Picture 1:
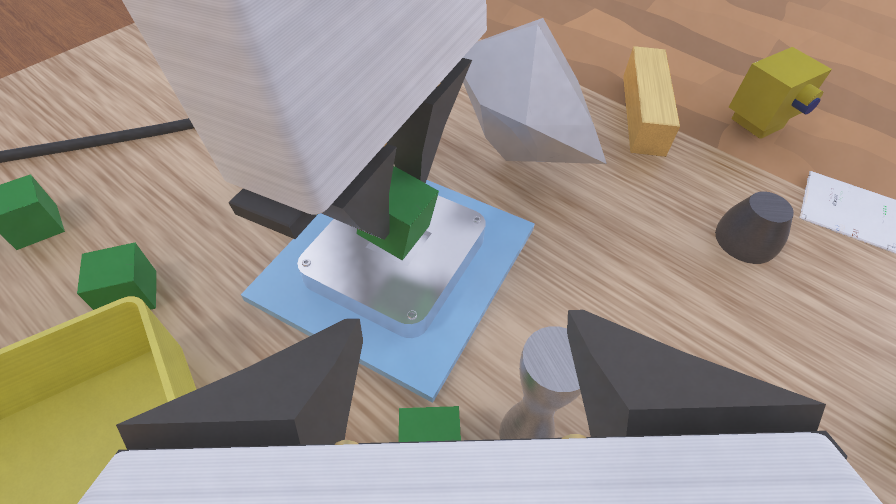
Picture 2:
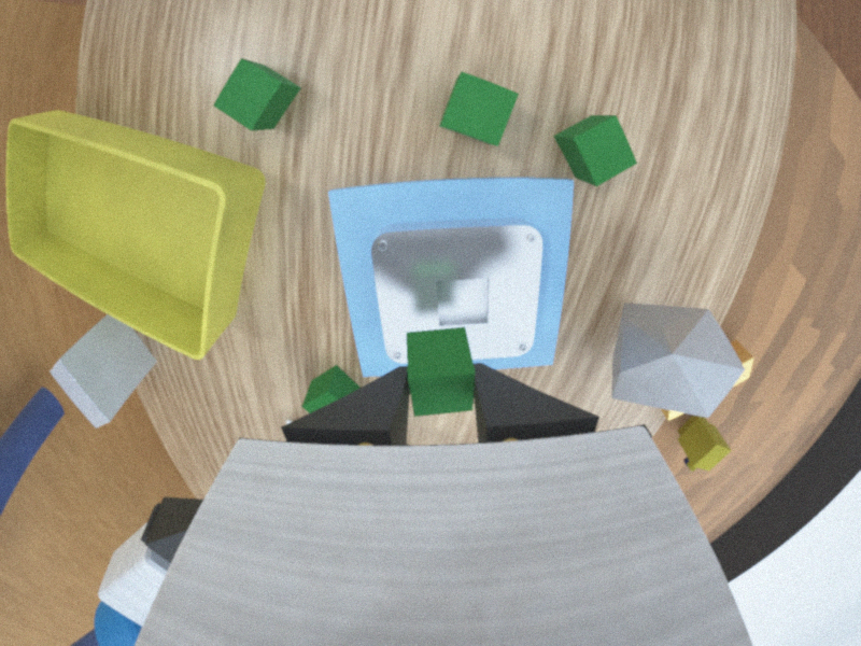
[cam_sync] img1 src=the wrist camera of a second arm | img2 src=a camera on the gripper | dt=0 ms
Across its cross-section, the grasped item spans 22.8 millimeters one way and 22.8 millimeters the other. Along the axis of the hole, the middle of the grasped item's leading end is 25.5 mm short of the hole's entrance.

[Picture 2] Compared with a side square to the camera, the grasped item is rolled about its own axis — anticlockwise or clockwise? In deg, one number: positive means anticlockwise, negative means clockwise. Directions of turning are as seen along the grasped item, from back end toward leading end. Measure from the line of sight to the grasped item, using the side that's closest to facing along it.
-3

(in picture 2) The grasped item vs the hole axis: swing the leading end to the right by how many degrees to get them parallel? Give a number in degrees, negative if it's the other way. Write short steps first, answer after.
Leading end at (436, 349)
20 mm back along its center line: (441, 388)
If it were straight, that would be at (438, 382)
The difference has a component of 2.3 px to the right
At about 2.75 px/mm, that's 2.3 / 2.75 = 0.8 mm
Its back end leans asin(0.8 / 20) = 2° that way, so its leading end points to the left
Final answer: 2

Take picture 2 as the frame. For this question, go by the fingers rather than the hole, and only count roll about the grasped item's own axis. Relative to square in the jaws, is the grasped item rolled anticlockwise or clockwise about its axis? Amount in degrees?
Clockwise, 1°

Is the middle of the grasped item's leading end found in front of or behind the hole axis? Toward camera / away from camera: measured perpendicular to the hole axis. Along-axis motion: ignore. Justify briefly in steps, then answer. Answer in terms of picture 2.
Picture 2: leading end at (436, 349), hole at (463, 303)
Picture 1: leading end at (393, 230), hole at (399, 240)
Let g be the gap along the axis, d the offset away from picture 2's camera, and s the offset to the right in picture 2
s ≈ -13.7 mm
In picture 2 it looks 16.5 mm out along the axis: 0.48 g + 0.87 d + 0.08 s = 16.5
In picture 1 it looks 4.4 mm out along the axis: 0.63 g - 0.41 d + 0.66 s = 4.4
Solving: g = 25.4 mm, d = 6.2 mm
Final answer: Behind

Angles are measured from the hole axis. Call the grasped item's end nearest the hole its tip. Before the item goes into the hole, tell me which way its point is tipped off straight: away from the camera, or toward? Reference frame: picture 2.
Toward

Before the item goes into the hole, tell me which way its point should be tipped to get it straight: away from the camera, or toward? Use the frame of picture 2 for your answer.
Away
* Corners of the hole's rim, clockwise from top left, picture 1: (391, 215), (431, 233), (407, 266), (365, 247)
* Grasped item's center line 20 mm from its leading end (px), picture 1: (399, 200)
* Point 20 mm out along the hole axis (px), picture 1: (396, 212)
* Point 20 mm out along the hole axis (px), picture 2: (467, 326)
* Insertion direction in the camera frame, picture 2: [-0.01, -0.52, 0.85]
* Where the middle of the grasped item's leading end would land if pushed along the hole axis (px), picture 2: (435, 317)
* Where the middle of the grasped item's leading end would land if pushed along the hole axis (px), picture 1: (397, 265)

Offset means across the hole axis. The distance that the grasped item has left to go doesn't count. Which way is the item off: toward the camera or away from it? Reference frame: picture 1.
Toward the camera, 14.9 mm.
